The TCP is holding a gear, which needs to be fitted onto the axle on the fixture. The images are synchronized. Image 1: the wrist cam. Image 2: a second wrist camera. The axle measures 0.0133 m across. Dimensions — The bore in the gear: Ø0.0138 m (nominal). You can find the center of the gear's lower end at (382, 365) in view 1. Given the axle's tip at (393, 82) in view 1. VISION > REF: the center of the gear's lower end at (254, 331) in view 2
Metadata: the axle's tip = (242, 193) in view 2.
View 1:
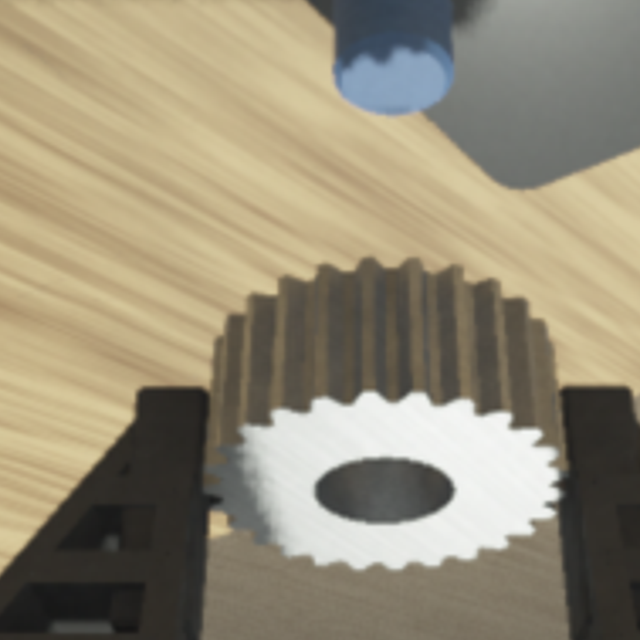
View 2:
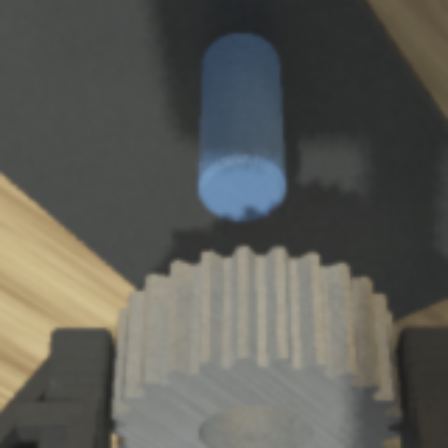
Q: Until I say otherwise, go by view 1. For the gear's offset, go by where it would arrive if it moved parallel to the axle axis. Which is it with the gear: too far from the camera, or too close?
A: Too far from the camera, 5 mm.
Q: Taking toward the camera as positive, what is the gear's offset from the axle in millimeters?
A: -5 mm
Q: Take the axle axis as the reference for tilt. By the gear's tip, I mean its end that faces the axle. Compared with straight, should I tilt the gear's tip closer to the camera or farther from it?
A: Closer to the camera.
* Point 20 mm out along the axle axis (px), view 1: (395, 237)
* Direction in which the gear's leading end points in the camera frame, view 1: [0.00, -0.85, 0.52]
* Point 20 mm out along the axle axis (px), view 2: (243, 289)
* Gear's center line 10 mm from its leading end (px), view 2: (255, 399)
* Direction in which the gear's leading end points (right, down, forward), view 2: [0.00, -0.85, 0.52]
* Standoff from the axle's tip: 0.032 m
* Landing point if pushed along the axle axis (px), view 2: (251, 166)
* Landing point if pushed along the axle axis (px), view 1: (380, 112)
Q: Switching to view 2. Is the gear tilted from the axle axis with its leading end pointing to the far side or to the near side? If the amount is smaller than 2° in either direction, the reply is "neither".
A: Near side
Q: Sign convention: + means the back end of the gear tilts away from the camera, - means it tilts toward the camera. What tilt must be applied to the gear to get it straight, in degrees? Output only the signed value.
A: -7
